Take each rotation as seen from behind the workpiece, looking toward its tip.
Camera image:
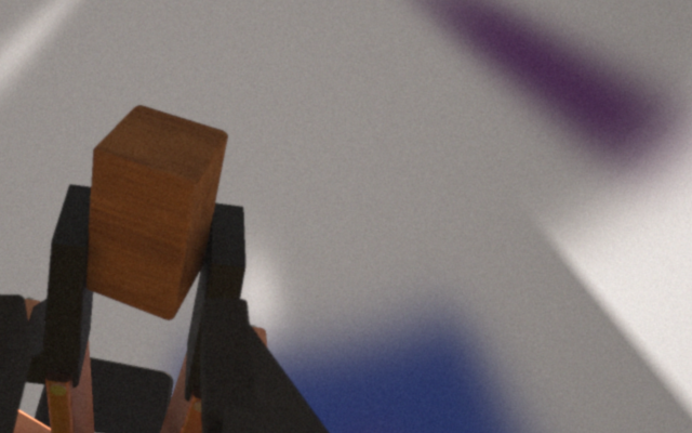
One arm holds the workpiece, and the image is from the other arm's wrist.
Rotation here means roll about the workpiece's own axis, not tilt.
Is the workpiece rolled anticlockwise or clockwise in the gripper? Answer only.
Anticlockwise
